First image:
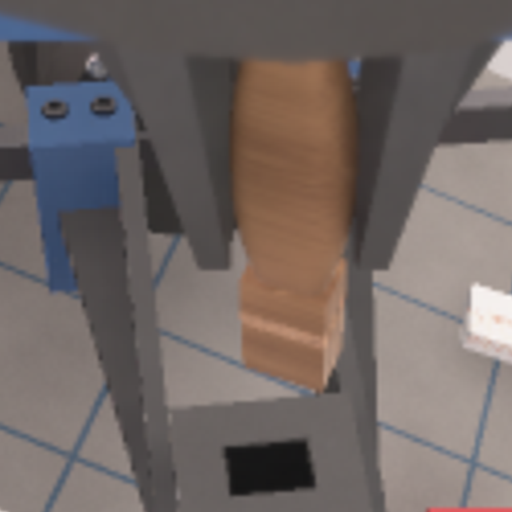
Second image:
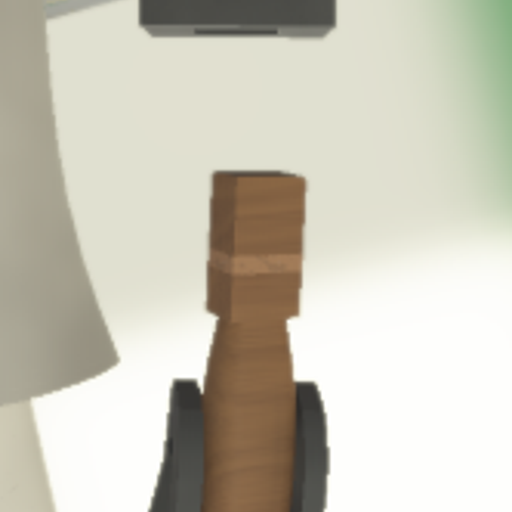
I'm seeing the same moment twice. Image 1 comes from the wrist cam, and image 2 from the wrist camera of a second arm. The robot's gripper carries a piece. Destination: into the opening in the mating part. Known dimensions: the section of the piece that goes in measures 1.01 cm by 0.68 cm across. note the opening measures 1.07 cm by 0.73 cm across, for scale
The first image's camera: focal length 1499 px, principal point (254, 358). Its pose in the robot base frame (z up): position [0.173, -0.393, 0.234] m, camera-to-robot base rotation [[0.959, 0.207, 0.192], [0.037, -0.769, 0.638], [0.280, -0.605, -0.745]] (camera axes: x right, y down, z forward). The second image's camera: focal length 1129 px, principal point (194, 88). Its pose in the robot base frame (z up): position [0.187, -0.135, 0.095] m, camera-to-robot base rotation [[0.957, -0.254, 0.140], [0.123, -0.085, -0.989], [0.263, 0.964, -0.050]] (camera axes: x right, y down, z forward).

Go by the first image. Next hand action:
Tilt the piece's rear end 3.8 degrees away from the camera, pivoting on its tip. Roll it 28.8 degrees counterclockwise, as seen from its rear end. Move the piece 2.3 mm left and 3.9 mm toward the camera. Then guide it straight in.
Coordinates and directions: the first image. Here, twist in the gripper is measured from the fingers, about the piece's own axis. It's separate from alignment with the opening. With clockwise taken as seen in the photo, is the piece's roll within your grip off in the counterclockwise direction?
No
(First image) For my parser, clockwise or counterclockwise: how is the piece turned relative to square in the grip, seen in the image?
clockwise
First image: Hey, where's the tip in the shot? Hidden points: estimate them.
(292, 358)
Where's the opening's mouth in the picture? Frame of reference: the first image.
(269, 466)
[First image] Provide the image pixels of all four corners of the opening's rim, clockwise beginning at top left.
(224, 446), (306, 438), (314, 486), (231, 494)
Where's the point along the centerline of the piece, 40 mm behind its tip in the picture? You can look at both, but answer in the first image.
(294, 138)
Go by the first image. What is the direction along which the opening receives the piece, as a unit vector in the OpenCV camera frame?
[-0.01, 0.59, 0.81]
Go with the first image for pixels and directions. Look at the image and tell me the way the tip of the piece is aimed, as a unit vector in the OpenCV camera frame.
[0.02, 0.54, 0.84]
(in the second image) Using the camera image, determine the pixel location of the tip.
(259, 173)
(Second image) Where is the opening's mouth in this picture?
(237, 32)
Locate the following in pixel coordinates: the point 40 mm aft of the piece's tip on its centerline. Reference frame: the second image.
(244, 484)
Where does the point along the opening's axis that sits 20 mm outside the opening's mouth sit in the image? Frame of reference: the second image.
(235, 185)
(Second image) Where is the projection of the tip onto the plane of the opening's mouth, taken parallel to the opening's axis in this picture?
(260, 30)
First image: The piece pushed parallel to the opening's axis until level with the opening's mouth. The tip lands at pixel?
(288, 441)
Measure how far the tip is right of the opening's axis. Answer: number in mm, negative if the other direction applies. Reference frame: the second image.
3.0
